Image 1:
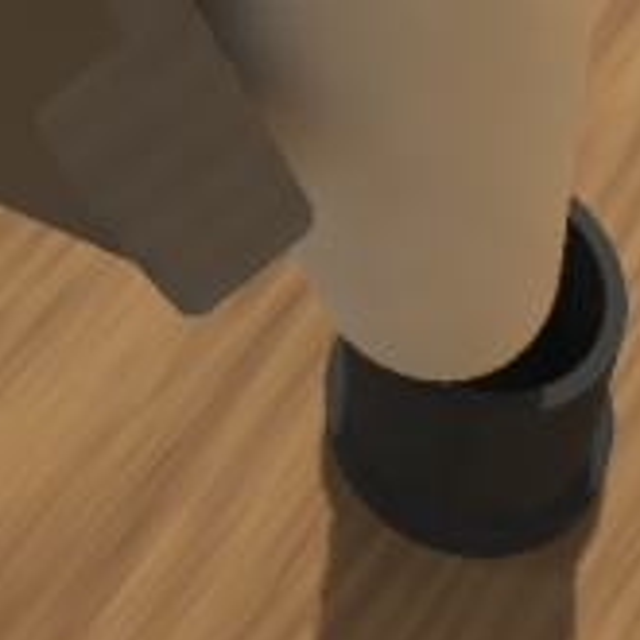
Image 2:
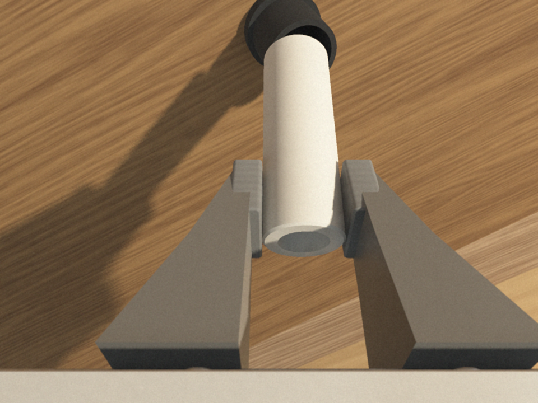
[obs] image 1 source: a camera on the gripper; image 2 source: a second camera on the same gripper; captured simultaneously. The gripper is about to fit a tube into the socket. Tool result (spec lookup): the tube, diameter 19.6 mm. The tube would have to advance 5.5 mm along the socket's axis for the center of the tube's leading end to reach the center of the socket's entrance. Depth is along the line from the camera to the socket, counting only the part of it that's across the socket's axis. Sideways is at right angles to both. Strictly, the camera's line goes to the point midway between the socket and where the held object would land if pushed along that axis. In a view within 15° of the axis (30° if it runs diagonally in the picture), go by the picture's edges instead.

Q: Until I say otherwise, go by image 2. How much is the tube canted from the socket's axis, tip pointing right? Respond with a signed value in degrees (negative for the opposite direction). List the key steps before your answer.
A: Tip at [295, 62]
50 mm back along its center line: [302, 203]
If it were straight, that would be at [370, 165]
The difference has a component of 79.0 px left
At about 4.25 px/mm, that's 79.0 / 4.25 = 18.6 mm
Its tail end leans asin(18.6 / 50) = 22° that way, so its tip points right
Final answer: +22

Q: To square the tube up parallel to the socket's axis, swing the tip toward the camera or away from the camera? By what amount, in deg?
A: away, 1 deg

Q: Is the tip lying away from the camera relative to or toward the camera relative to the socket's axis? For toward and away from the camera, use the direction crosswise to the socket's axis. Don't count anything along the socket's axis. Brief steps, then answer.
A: Image 2: tip at [295, 62], socket at [303, 56]
Image 1: tip at [431, 242], socket at [487, 280]
Let g be the gap along the axis, d the offset away from image 2's camera, and s the offset to the right in image 2
s ≈ -2.8 mm
In image 2 it looks -0.2 mm out along the axis: 0.56 g + 0.83 d + 0.02 s = -0.2
In image 1 it looks 1.6 mm out along the axis: 0.6 g - 0.14 d + 0.79 s = 1.6
Solving: g = 5.5 mm, d = -3.9 mm
Final answer: toward

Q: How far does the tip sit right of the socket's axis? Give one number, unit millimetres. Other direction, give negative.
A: -2.8
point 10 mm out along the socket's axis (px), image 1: [496, 190]
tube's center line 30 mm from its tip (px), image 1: [395, 52]
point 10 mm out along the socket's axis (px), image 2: [314, 71]
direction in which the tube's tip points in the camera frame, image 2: [0.00, -0.88, 0.48]
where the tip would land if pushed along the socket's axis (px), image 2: [289, 53]
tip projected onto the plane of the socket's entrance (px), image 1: [429, 290]
